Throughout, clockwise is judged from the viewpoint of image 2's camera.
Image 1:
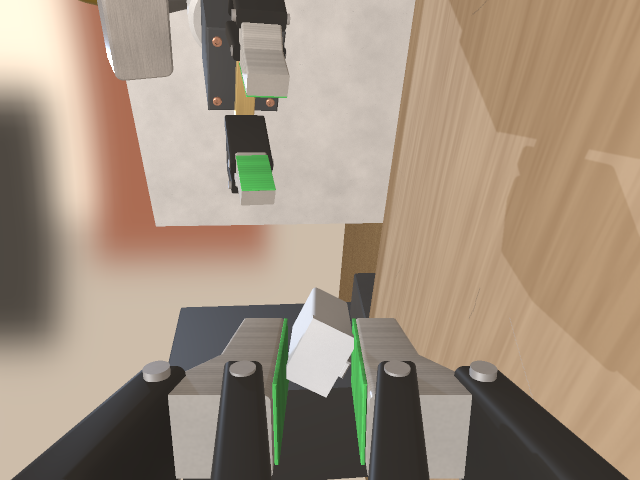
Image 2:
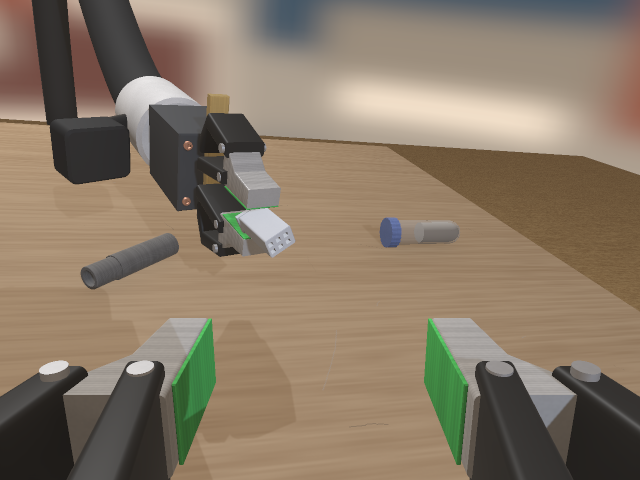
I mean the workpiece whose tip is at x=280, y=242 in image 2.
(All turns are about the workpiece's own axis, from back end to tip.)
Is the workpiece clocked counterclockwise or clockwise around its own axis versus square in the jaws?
counterclockwise
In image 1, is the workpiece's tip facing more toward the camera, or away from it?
away
